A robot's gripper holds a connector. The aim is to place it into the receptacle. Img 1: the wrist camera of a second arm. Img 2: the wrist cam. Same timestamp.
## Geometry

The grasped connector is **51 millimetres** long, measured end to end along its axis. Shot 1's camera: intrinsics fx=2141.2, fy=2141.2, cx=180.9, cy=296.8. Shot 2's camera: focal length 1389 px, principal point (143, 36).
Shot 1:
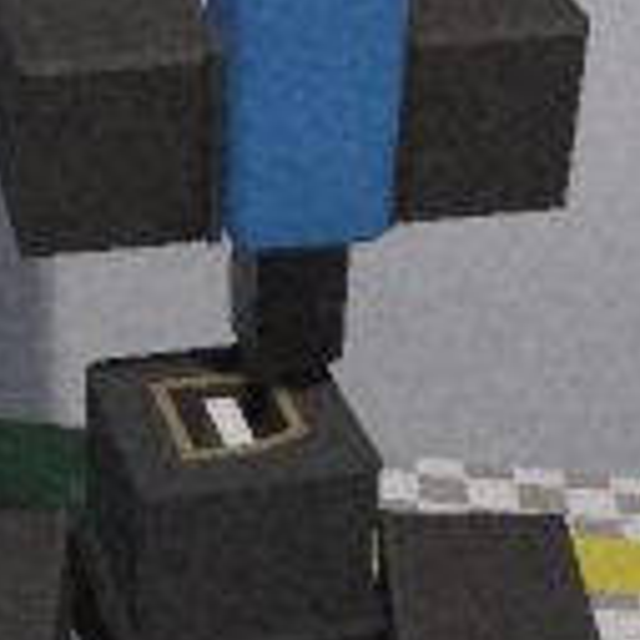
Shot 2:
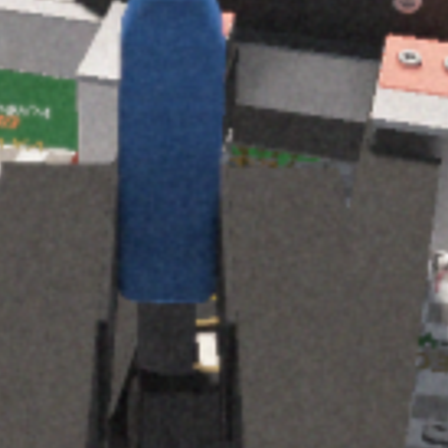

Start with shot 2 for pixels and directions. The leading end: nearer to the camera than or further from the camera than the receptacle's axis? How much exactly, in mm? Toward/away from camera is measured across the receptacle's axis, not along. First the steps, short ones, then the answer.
Shot 2: leading end at (165, 355), receptacle at (207, 344)
Shot 1: leading end at (286, 346), receptacle at (230, 413)
Let g be the gap along the axis, d the offset away from shot 2's camera, and s the offset to the right in shot 2
s ≈ -5.4 mm
In shot 2 it looks -1.5 mm out along the axis: 0.78 g + 0.63 d + 0.01 s = -1.5
In shot 1 it looks 5.3 mm out along the axis: 0.84 g - 0.53 d - 0.13 s = 5.3
Solving: g = 2.3 mm, d = -5.1 mm
=> nearer, 5.1 mm
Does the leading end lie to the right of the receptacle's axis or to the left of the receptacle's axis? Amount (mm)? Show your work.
Leading end at (165, 355), receptacle at (207, 344)
Gap along the axis ≈ 2.2 mm
Pushed straight in, it lands at (165, 368)
Its miss has a component of 41.8 px to the left
Scale that way ≈ 7.7 px/mm
Offset = 41.8 / 7.7 = 5.4 mm
=> left, 5.4 mm
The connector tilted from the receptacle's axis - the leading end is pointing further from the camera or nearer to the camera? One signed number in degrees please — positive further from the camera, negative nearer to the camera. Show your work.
If it were straight, the connector would be seen about 51° from end-on
It's seen about 53° from end-on
Its rear end leans 53 - 51 = 2° further from the camera, so its leading end points nearer to the camera
=> -2
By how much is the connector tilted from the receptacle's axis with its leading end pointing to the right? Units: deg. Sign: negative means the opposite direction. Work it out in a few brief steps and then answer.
Leading end at (165, 355)
30 mm back along its center line: (169, 147)
If it were straight, that would be at (166, 151)
The difference has a component of 2.9 px to the right
At about 8.45 px/mm, that's 2.9 / 8.45 = 0.3 mm
Its rear end leans asin(0.3 / 30) = 1° that way, so its leading end points to the left
=> -1
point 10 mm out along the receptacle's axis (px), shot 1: (234, 296)
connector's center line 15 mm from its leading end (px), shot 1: (295, 173)
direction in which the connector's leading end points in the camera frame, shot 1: [-0.02, 0.85, 0.53]
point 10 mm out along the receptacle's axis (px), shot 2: (209, 281)
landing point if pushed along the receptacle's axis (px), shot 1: (285, 370)
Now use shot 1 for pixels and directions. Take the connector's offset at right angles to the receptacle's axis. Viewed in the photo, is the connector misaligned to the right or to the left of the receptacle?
Right
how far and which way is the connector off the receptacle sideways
4.0 mm right
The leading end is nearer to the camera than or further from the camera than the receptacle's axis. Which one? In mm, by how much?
further, 6.3 mm
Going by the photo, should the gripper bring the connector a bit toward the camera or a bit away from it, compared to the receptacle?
A bit toward the camera, 6.3 mm.
